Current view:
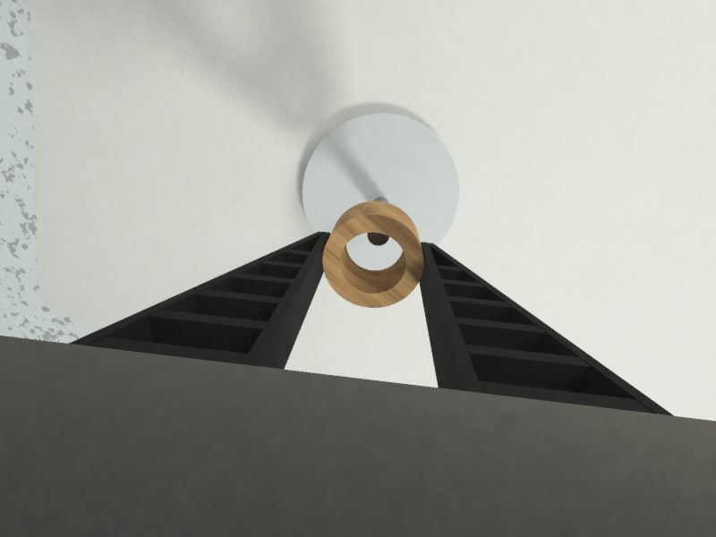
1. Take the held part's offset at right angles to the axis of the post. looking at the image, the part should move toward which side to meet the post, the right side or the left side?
the right side
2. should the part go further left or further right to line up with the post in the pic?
further right
